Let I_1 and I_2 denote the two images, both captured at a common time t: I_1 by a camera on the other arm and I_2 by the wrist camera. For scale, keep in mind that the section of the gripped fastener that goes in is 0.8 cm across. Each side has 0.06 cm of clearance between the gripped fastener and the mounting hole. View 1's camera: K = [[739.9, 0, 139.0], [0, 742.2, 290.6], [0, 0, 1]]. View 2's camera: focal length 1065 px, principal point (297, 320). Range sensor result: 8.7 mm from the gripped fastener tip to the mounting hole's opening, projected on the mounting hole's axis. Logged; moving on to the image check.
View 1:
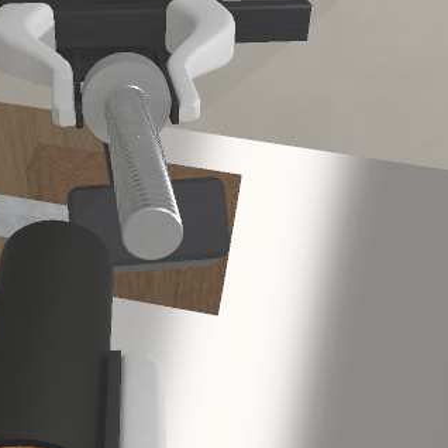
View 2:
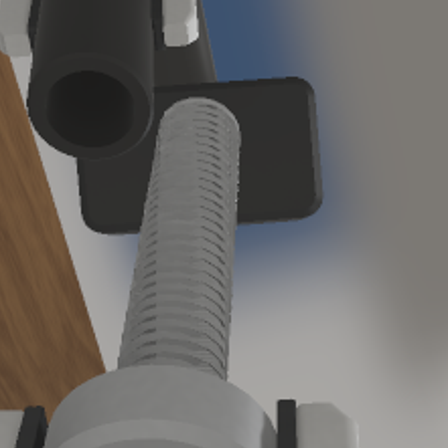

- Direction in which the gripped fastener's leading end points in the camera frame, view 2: [-0.01, -0.64, 0.77]
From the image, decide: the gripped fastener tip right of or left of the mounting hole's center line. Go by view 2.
Right
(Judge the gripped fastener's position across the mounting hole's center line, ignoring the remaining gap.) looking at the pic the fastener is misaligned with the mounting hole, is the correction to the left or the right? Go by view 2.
to the left
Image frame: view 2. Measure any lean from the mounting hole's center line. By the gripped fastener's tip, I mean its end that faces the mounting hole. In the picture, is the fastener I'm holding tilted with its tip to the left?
No
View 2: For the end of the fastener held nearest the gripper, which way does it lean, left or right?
left
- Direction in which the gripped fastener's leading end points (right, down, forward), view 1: [0.09, 0.59, -0.80]
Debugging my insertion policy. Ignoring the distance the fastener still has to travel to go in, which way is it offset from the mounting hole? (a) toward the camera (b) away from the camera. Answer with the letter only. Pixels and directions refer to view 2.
a
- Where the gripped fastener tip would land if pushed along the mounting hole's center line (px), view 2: (196, 85)
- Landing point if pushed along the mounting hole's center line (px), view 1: (154, 279)
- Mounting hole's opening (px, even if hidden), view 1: (57, 265)
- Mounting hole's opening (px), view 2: (90, 110)
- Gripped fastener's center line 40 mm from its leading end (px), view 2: (165, 430)
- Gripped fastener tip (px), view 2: (199, 132)
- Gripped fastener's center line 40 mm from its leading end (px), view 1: (127, 109)
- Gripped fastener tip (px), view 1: (153, 235)
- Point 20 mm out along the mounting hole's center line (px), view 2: (82, 230)
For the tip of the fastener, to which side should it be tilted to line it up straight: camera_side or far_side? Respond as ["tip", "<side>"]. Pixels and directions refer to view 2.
["tip", "camera_side"]
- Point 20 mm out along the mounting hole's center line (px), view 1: (70, 174)
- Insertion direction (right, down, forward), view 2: [-0.11, -0.68, 0.72]
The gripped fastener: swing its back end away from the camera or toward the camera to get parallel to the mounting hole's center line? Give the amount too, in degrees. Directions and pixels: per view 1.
Toward, 4°
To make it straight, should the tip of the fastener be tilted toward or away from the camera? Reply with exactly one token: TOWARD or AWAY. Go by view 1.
AWAY
